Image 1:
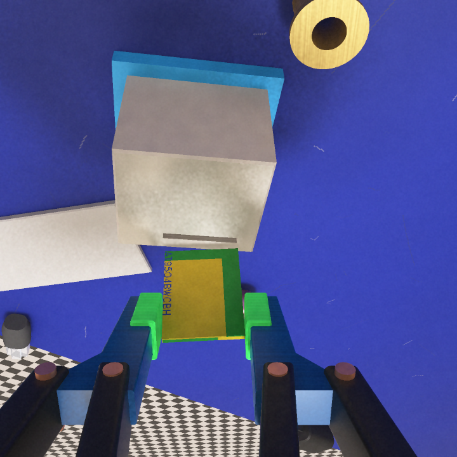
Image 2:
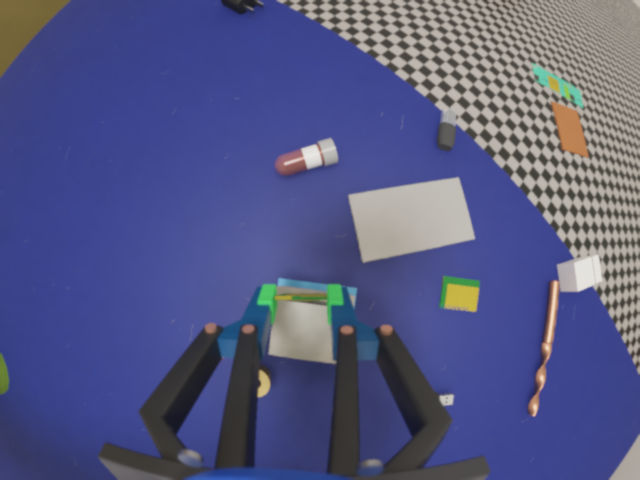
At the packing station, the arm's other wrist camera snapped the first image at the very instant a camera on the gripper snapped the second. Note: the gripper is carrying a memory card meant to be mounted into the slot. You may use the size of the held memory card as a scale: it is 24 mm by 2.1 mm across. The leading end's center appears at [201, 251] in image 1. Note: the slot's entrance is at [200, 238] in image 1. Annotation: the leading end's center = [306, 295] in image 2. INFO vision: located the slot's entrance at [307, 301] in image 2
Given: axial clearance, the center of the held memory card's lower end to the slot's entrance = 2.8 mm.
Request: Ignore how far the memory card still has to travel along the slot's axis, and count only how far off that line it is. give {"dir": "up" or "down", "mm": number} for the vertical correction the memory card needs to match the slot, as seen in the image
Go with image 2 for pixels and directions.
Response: {"dir": "down", "mm": 3.5}
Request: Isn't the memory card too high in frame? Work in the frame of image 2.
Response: Yes
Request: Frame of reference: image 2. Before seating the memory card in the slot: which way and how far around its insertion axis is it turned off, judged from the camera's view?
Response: counterclockwise 7.3°
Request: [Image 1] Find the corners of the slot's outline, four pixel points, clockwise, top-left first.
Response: [163, 233], [237, 238], [236, 243], [162, 238]
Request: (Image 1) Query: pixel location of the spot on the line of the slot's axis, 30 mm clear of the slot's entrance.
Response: [198, 318]
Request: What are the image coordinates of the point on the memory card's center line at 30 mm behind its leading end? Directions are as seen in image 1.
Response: [203, 333]
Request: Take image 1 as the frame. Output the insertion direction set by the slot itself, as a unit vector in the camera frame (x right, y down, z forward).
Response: [-0.02, -0.76, 0.65]
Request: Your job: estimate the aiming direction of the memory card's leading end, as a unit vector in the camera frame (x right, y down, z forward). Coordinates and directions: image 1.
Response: [-0.05, -0.76, 0.65]
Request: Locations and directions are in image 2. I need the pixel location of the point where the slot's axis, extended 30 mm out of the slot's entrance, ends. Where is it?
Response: [303, 305]
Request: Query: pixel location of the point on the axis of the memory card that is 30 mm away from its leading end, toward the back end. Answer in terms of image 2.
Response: [300, 297]
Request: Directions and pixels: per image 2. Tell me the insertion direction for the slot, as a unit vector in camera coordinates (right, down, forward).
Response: [0.02, 0.13, 0.99]
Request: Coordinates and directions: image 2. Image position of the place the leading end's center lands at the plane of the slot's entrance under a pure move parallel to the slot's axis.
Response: [306, 295]
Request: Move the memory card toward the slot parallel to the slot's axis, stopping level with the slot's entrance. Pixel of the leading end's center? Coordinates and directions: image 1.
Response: [201, 244]
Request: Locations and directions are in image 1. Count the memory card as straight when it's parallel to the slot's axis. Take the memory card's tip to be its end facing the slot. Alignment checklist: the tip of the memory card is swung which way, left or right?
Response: left
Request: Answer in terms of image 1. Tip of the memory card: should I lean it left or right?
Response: Right.
